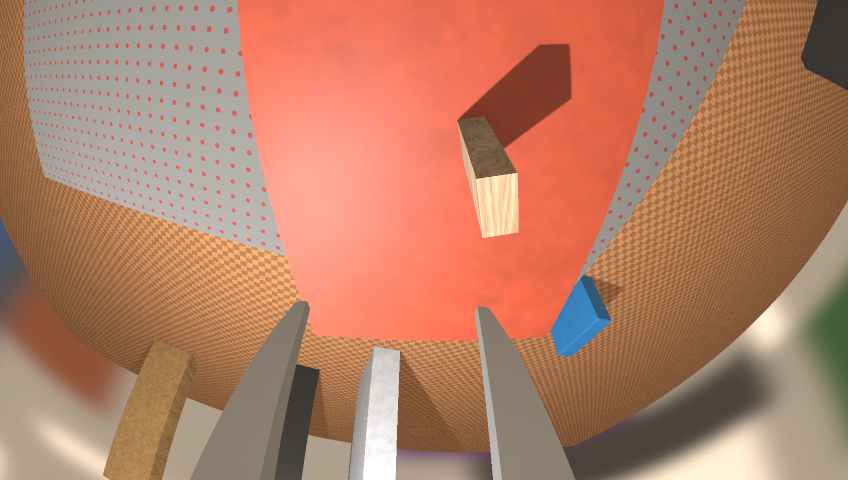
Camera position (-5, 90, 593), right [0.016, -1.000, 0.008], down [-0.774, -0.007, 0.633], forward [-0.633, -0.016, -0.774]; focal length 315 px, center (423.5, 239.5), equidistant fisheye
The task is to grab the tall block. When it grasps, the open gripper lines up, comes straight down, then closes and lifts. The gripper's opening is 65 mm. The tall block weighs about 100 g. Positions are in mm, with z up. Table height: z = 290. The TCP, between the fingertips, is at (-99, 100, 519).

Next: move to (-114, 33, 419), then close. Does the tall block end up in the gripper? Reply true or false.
false

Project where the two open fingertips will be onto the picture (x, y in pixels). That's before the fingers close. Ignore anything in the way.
(457, 199) and (549, 204)

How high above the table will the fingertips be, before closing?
129 mm
